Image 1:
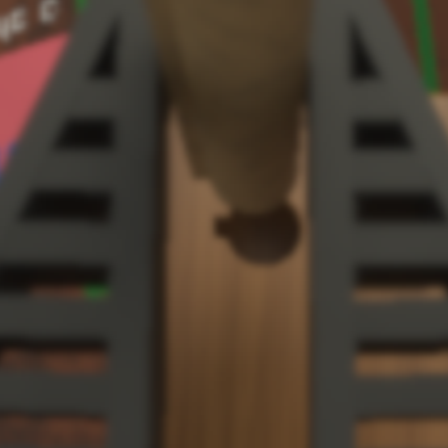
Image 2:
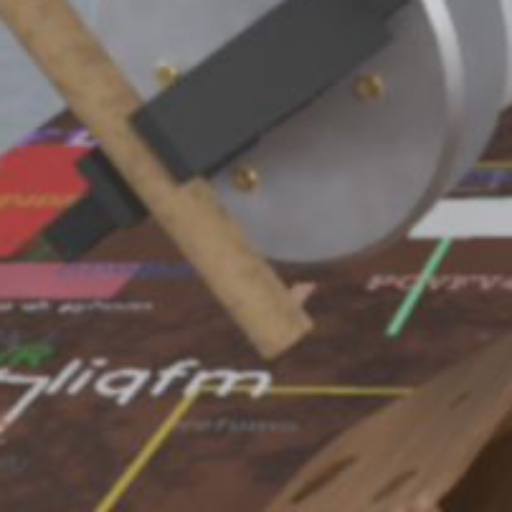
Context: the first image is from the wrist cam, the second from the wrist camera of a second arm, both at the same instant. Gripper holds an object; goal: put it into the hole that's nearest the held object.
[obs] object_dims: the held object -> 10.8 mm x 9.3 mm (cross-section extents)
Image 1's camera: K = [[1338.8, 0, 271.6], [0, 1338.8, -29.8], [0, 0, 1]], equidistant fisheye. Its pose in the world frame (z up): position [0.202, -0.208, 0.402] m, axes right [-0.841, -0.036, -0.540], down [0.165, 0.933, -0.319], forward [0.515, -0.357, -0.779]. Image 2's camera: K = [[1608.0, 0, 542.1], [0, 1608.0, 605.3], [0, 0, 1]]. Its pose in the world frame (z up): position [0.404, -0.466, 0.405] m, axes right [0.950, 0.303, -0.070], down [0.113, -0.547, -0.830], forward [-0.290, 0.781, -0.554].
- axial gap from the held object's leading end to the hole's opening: 31 mm
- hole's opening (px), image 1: x=263, y=228
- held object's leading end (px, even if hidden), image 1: x=253, y=169
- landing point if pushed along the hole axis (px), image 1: x=256, y=223
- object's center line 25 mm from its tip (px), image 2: x=195, y=225
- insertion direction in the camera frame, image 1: [0.00, 0.36, 0.93]
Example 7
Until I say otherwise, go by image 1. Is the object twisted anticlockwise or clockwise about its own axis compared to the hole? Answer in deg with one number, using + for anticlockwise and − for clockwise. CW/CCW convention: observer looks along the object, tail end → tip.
2
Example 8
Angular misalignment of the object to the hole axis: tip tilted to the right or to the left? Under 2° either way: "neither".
neither
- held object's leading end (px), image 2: x=287, y=345
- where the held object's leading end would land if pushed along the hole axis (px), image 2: x=395, y=485
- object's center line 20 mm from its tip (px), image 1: x=250, y=120
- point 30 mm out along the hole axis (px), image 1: x=262, y=178
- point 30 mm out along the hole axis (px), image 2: x=289, y=351
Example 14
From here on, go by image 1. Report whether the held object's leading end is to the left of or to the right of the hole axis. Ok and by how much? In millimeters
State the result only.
1 mm left
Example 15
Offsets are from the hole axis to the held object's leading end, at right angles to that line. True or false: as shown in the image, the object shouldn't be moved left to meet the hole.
True
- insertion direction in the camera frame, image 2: [0.57, 0.76, 0.31]
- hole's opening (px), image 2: x=392, y=486
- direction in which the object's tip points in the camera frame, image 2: [0.57, 0.76, 0.31]
